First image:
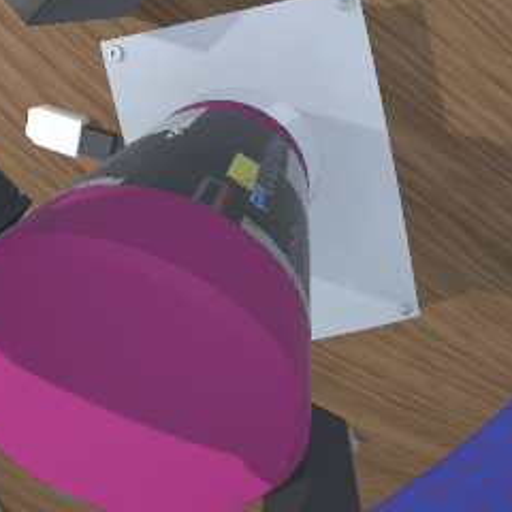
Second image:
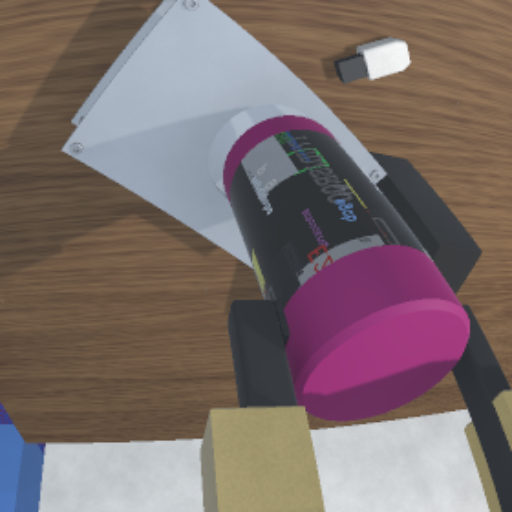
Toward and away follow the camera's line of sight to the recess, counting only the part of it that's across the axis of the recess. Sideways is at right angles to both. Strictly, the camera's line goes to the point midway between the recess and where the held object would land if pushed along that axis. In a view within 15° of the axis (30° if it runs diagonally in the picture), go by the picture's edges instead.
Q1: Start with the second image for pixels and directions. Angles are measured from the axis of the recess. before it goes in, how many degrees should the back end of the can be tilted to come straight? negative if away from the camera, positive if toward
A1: +2°

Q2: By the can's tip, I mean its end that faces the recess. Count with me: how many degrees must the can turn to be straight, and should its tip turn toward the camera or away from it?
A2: 2 degrees, away from the camera.

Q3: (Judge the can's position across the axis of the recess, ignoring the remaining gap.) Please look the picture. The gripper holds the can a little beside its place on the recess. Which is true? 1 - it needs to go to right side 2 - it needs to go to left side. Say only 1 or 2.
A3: 2

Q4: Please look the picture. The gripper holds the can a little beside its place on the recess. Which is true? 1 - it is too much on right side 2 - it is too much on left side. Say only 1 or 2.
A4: 1

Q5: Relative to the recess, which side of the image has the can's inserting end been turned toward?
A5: Left

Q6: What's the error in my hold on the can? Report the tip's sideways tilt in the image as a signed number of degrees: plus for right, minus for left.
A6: -2°
